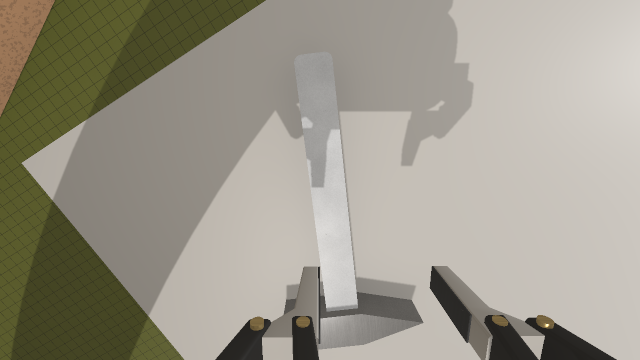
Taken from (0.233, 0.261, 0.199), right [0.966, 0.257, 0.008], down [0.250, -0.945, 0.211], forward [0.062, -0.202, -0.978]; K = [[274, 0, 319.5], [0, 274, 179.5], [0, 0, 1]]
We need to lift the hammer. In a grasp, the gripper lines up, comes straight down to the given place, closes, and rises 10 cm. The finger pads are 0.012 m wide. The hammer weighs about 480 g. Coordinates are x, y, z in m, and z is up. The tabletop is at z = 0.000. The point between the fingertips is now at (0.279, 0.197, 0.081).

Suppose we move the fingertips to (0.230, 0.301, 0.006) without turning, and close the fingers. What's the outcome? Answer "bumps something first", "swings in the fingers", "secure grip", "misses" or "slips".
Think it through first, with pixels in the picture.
Open fingertips: (288, 58) and (368, 58)
Their height above the table: 0.006 m
Way in: clear.
The fingers overlap it by 0.014 m from their tips.
Width at the pads: 0.023 m
Once gripped, the pads press on it head-on.
Weight: about 480 g
Center of mass: (337, 307), 0.180 m horizontally from the middle of where it's gripped
That's more twist than the pads can resist.
Answer: swings in the fingers

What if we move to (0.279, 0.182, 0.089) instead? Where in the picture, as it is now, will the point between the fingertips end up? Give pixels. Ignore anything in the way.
(368, 316)
